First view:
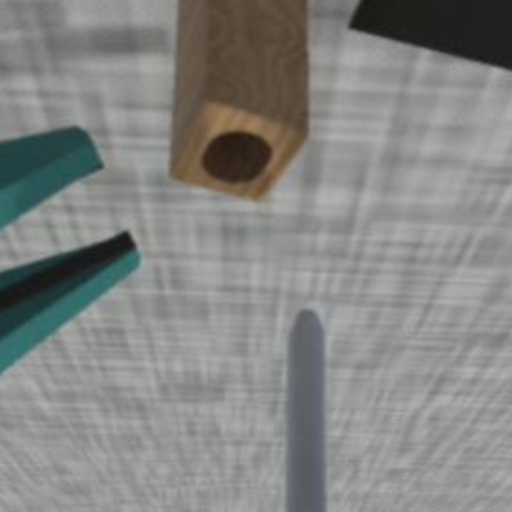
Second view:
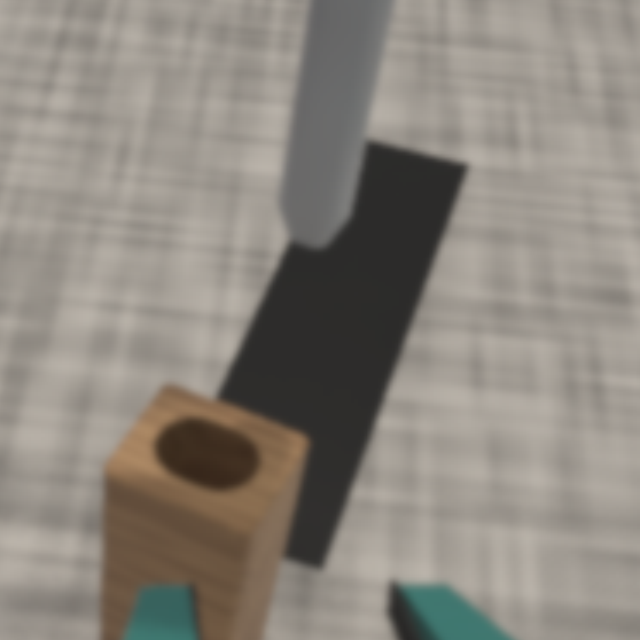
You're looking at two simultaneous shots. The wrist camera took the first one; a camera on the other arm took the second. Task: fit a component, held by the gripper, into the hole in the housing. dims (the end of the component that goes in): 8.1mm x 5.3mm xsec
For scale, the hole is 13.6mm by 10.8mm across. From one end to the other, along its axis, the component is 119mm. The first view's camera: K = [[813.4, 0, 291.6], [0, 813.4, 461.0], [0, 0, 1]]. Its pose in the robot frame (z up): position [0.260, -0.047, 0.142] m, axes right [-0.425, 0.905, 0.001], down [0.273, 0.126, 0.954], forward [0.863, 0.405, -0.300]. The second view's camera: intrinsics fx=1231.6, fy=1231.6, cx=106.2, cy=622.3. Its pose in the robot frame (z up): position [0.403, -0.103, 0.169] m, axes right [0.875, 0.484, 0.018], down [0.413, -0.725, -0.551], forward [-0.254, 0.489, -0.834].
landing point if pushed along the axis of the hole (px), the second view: x=278, y=390
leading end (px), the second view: x=307, y=235
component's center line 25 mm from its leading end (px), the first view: x=305, y=458
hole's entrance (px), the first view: x=236, y=158
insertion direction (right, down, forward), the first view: [0.00, -0.95, 0.30]
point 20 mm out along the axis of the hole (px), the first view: x=234, y=264
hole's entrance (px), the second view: x=206, y=453
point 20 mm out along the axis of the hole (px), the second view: x=222, y=331
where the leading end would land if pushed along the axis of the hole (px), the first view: x=305, y=191
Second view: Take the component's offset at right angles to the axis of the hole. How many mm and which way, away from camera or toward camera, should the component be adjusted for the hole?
12.4 mm toward the camera.
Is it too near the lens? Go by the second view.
No
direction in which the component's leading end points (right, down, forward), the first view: [0.01, -0.95, 0.30]
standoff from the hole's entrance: 24.4 mm
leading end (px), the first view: x=305, y=315
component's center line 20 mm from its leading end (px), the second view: x=338, y=71
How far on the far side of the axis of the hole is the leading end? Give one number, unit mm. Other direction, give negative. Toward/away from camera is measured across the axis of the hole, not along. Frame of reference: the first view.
8.6
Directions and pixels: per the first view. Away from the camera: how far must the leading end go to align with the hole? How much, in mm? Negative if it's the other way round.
-8.6
